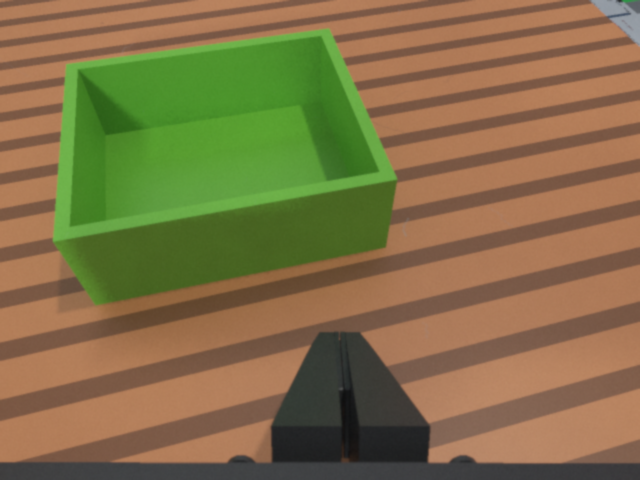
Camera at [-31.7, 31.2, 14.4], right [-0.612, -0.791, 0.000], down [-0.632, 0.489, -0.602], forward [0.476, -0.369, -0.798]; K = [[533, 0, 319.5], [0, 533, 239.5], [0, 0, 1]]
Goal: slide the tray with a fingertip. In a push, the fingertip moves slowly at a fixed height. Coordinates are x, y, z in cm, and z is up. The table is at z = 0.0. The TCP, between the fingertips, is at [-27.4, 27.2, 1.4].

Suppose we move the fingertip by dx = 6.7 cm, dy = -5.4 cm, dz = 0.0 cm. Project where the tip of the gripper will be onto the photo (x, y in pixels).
[338, 136]

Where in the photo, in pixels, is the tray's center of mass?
[224, 163]

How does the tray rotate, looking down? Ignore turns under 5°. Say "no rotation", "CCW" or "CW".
CCW
